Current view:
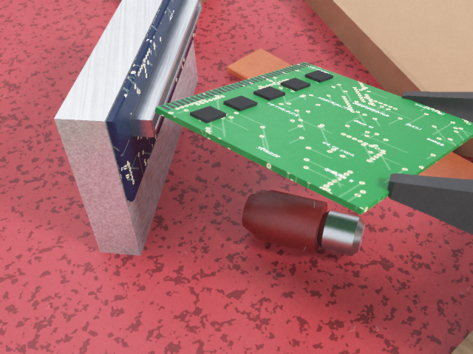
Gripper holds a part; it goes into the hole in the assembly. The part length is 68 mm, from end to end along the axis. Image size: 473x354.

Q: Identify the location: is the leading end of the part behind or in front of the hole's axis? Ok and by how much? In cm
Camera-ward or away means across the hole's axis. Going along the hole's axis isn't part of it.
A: 1.1 cm in front
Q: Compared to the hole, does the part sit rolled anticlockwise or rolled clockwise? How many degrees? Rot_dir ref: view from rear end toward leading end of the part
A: 18° clockwise
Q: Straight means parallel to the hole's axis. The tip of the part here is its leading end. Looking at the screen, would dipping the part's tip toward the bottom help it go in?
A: Yes
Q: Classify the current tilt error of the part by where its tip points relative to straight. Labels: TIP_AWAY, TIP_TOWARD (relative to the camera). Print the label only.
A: TIP_AWAY
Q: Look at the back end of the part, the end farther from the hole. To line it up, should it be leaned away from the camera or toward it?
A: Away
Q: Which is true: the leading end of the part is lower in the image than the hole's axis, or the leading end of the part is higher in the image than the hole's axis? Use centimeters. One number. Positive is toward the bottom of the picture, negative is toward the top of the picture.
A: 0.8
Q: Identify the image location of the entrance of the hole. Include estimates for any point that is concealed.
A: (180, 56)
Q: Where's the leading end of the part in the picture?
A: (239, 83)
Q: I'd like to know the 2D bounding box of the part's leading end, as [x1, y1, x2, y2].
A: [158, 62, 301, 110]
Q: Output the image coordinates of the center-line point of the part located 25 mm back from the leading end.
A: (300, 109)
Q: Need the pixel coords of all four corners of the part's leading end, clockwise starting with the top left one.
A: (159, 105), (301, 62), (300, 66), (158, 110)
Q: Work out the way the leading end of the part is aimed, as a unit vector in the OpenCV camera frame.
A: [-0.75, -0.40, 0.53]
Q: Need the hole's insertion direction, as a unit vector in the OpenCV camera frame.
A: [-0.99, -0.06, 0.14]
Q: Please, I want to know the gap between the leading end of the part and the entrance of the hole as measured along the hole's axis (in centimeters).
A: 2.2
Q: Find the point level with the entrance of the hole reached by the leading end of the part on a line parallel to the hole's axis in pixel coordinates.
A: (172, 80)
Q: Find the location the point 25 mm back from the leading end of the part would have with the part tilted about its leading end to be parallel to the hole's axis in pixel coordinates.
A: (315, 86)
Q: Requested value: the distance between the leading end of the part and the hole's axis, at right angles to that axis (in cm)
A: 1.4
